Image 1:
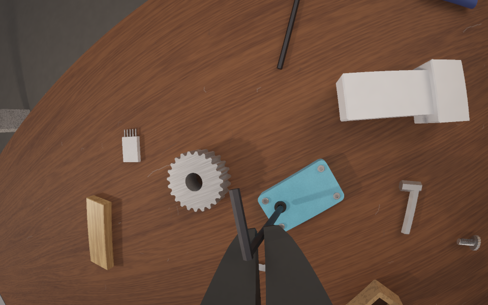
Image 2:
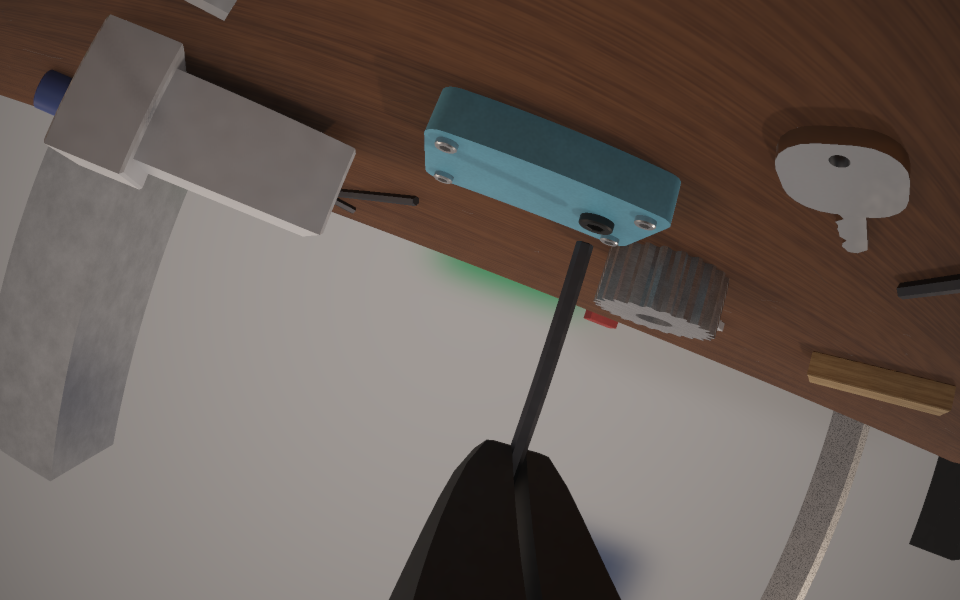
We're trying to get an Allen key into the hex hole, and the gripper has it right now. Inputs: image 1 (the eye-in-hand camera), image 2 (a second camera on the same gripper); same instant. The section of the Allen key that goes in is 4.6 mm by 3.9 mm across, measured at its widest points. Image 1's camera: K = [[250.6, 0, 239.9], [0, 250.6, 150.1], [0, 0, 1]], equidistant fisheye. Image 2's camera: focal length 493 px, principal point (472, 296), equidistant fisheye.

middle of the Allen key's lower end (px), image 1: (280, 208)
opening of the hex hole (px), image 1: (280, 207)
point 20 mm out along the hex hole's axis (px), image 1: (277, 216)
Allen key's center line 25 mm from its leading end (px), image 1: (274, 217)
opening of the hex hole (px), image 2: (595, 228)
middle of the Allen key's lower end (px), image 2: (585, 243)
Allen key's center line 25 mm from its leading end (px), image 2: (555, 338)
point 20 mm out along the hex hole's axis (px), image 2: (571, 302)
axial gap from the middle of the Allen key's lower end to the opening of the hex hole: 4.4 mm
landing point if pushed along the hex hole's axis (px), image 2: (590, 227)
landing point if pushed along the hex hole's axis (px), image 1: (281, 206)
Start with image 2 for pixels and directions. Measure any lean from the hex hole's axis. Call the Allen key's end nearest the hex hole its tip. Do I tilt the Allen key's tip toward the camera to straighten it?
No.
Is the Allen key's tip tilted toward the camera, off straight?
Yes.
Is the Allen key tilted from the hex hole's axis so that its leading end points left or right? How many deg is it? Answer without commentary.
1° left
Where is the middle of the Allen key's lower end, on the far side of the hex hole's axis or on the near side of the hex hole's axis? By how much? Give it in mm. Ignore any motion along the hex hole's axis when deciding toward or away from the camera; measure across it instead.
0.2 mm to the far side
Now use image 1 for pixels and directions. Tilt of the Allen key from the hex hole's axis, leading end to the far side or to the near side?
far side
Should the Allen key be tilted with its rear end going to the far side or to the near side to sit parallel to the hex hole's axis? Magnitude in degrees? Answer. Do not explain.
2° to the far side
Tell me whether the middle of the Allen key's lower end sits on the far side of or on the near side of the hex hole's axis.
near side
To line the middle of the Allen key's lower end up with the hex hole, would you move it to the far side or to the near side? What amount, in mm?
1.2 mm to the far side
